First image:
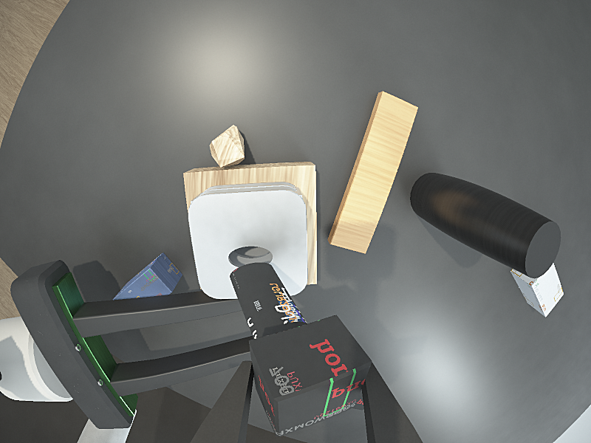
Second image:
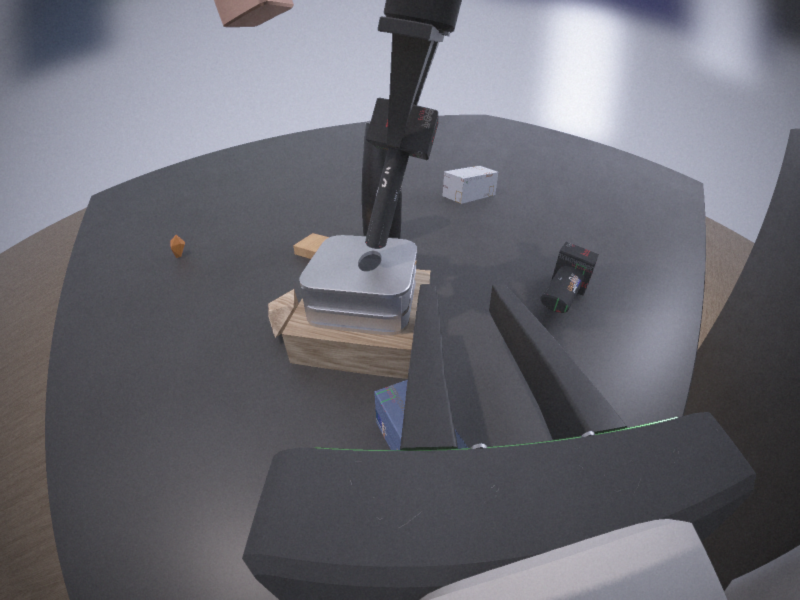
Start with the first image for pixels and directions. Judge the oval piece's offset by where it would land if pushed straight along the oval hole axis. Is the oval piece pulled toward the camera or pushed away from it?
pushed

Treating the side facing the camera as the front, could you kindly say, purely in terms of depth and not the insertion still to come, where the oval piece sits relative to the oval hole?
Behind it

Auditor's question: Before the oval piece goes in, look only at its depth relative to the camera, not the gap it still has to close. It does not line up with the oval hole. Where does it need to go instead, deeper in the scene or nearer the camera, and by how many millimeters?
Nearer the camera, 3.1 mm

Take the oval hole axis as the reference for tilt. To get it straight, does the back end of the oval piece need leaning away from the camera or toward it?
Toward the camera

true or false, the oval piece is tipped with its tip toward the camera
true

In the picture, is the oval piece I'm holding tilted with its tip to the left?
Yes

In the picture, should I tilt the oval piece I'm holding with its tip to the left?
No

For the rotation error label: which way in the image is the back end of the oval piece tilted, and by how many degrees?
Right, 21°

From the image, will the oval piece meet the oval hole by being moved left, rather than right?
Yes

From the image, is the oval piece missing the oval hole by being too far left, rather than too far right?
No
